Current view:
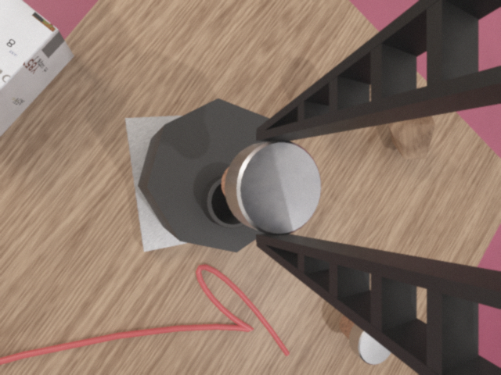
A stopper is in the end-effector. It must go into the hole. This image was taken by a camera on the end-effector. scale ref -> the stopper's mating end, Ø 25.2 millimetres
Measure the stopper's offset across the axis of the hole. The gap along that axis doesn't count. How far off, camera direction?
6.6 mm too close to the camera.

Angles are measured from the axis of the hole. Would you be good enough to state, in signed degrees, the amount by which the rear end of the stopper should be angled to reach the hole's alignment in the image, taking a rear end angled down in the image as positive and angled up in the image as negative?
-2°

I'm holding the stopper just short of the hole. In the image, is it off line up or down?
up

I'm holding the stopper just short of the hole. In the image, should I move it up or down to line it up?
down
